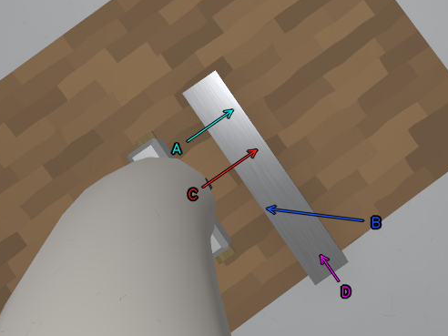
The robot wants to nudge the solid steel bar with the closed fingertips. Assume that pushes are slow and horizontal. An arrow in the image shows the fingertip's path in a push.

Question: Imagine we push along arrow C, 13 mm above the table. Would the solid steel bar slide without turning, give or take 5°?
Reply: No
